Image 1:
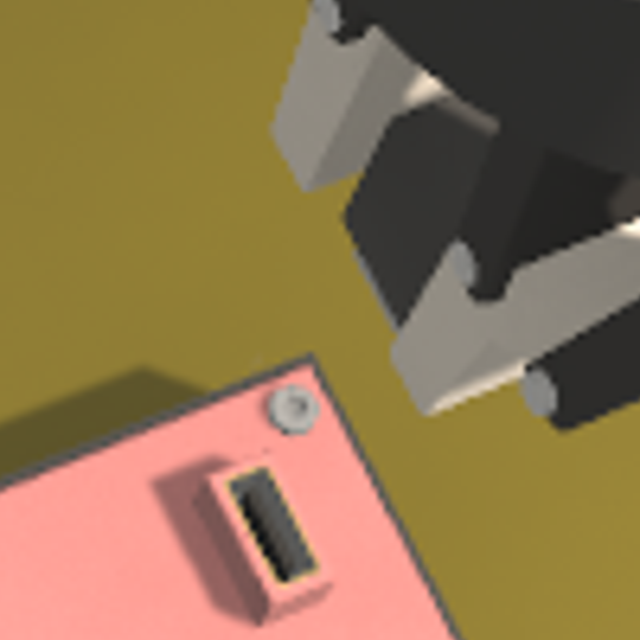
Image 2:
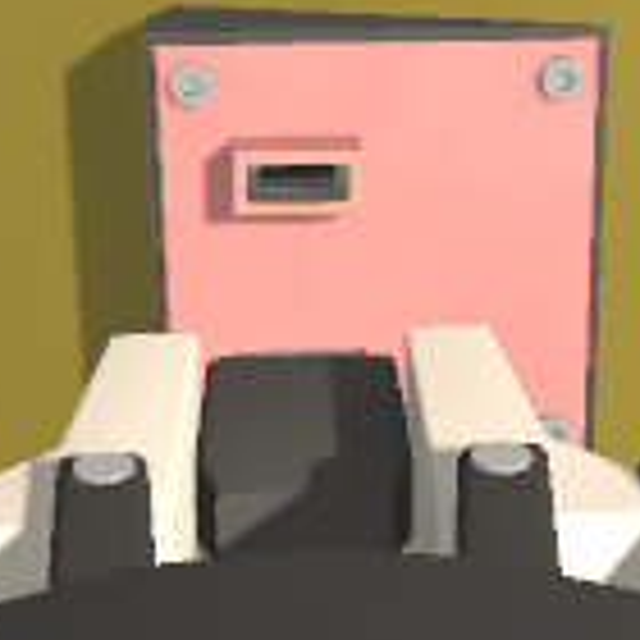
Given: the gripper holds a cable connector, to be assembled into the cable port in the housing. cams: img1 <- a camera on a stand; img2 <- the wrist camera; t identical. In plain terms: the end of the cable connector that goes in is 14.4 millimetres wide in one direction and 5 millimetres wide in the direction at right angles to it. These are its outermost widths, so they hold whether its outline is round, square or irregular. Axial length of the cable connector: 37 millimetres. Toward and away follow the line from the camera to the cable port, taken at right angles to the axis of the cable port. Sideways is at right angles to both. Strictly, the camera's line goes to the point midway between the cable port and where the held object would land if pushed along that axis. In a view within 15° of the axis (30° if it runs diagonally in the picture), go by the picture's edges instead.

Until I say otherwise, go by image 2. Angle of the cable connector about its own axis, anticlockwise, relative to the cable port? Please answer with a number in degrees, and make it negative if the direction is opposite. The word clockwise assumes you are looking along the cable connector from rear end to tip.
0
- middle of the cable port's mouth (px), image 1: [272, 525]
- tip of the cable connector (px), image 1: [399, 300]
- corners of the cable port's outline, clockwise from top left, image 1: [226, 482], [265, 466], [318, 568], [279, 585]
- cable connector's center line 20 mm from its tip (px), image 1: [441, 226]
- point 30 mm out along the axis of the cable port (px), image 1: [321, 440]
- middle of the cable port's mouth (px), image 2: [298, 183]
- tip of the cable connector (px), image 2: [301, 370]
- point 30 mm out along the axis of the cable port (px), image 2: [299, 246]
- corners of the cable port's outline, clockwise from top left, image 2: [245, 165], [349, 163], [349, 201], [247, 203]
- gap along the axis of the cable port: 72.9 mm
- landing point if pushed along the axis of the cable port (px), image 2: [298, 184]
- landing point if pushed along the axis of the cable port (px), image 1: [271, 526]
